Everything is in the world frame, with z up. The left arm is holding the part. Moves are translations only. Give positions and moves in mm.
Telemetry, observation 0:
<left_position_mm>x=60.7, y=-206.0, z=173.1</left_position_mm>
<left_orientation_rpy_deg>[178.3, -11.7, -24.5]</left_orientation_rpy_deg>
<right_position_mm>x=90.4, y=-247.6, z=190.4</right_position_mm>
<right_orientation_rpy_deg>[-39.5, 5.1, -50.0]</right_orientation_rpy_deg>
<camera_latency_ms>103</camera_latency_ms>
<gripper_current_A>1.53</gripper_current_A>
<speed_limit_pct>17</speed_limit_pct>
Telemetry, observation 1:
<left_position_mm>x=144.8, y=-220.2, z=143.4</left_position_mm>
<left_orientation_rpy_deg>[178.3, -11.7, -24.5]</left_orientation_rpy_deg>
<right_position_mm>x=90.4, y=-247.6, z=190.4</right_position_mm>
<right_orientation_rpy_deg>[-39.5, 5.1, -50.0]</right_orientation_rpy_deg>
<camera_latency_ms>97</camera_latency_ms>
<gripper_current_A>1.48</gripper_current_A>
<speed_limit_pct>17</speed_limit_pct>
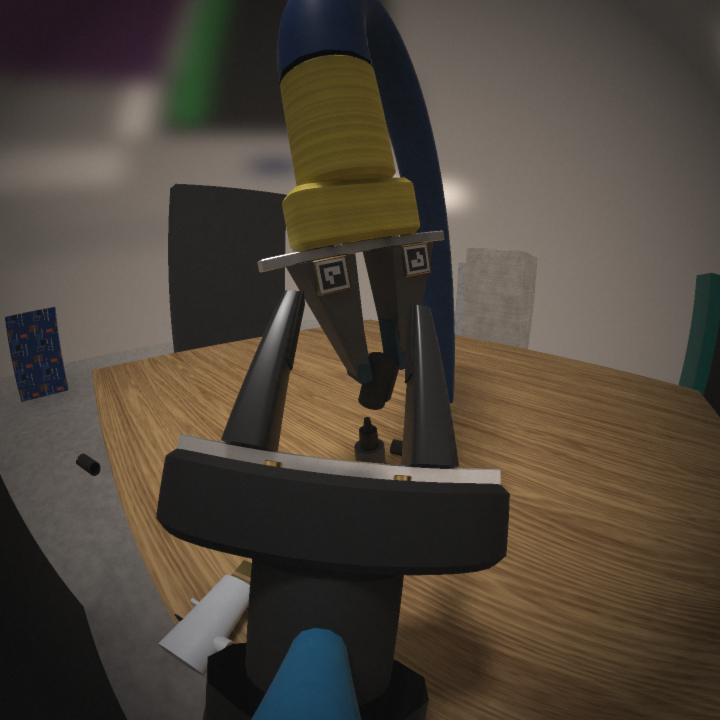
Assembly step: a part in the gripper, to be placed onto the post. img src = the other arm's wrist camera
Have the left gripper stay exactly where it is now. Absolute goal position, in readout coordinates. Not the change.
x=144.8, y=-220.2, z=143.4
